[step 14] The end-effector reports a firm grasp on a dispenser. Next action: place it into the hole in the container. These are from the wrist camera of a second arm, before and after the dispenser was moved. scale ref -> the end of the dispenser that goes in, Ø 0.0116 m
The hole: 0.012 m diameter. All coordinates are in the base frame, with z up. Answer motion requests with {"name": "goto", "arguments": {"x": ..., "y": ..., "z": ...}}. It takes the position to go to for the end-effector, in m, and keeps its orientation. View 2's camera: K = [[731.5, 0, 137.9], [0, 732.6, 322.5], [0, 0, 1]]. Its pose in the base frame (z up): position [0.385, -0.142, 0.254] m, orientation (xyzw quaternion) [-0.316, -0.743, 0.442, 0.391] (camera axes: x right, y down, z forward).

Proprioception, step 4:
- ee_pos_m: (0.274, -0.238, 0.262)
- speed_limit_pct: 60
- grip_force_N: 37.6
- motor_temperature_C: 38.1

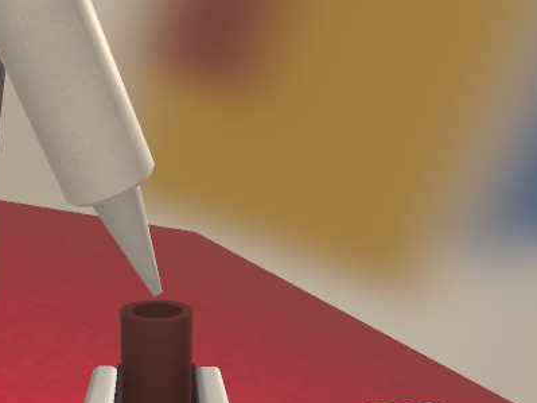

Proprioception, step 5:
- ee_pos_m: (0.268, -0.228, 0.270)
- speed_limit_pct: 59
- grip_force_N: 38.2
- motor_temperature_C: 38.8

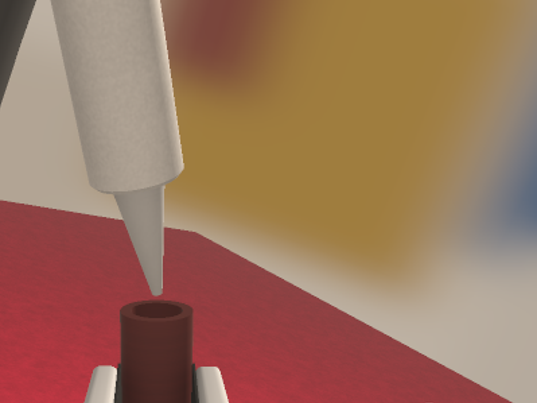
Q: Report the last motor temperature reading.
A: 38.8 C

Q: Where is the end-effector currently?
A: (0.268, -0.228, 0.270)
